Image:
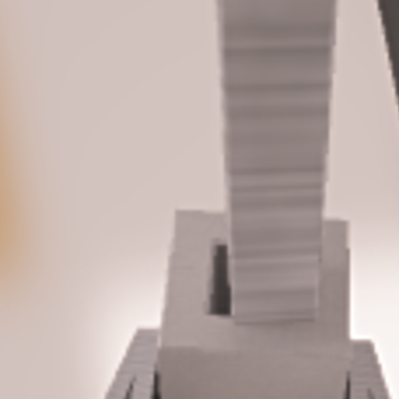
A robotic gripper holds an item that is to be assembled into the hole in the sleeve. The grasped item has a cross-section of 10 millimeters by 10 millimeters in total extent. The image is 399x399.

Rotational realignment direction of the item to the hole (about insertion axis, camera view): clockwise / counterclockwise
clockwise
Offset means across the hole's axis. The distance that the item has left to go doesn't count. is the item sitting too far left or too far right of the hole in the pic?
too far right
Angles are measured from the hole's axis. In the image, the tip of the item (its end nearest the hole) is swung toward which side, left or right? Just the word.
right
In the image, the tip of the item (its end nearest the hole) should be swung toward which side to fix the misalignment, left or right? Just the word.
left
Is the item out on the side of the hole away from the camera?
No
